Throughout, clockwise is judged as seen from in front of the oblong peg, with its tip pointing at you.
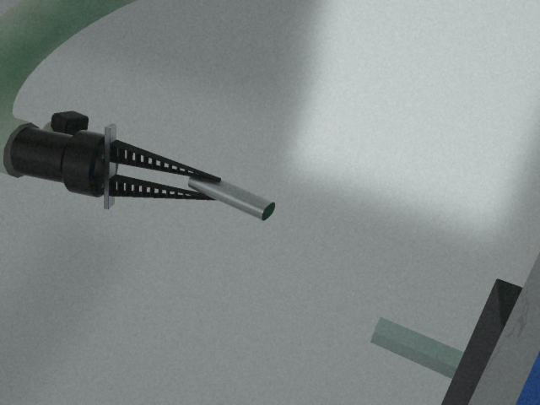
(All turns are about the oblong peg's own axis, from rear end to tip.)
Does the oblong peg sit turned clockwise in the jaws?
no
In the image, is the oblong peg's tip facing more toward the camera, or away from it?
toward
